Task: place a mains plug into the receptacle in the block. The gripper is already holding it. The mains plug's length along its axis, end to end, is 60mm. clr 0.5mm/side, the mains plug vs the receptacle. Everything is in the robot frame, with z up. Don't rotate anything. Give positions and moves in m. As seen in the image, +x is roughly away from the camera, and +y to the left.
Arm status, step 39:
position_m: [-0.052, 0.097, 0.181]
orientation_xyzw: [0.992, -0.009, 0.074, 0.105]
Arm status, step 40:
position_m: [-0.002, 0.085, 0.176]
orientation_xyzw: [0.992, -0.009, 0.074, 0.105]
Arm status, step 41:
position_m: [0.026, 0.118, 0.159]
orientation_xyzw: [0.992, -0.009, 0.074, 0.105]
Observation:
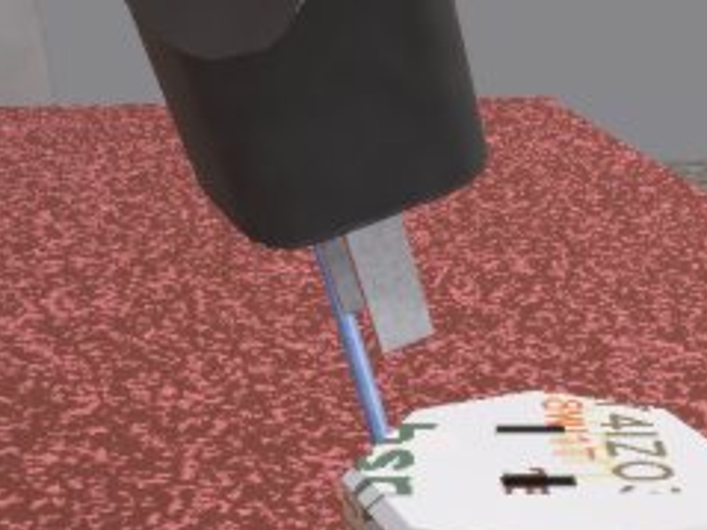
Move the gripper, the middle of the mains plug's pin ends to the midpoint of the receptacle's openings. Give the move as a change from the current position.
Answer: [-0.025, -0.017, -0.004]
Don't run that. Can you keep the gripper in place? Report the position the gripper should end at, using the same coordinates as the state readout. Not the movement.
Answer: [0.026, 0.118, 0.159]
